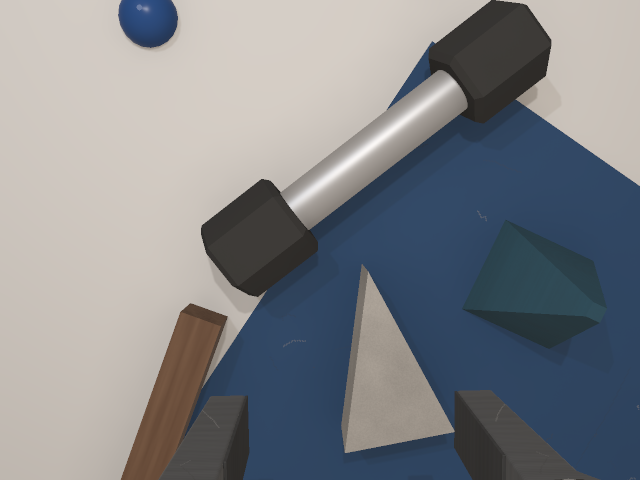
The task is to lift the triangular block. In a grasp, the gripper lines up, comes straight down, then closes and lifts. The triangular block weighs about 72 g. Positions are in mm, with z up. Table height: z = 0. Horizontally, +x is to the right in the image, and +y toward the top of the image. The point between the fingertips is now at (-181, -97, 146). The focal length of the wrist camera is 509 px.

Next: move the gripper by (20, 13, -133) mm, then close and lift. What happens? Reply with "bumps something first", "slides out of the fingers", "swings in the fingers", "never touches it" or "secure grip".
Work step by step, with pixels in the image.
Open fingertips: (316, 288) and (422, 286)
Their height above the table: 14 mm
Way in: clear.
The fingers overlap it by 18 mm from their tips.
Width at the pads: 12 mm
Once gripped, the pads press on it about 20° from head-on.
Weight: about 72 g
Center of mass: (385, 375), 48 mm horizontally from the middle of where it's gripped
The pads can hold that.
Answer: secure grip

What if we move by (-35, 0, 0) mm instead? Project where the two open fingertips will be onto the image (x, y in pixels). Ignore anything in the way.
(116, 425) and (324, 420)
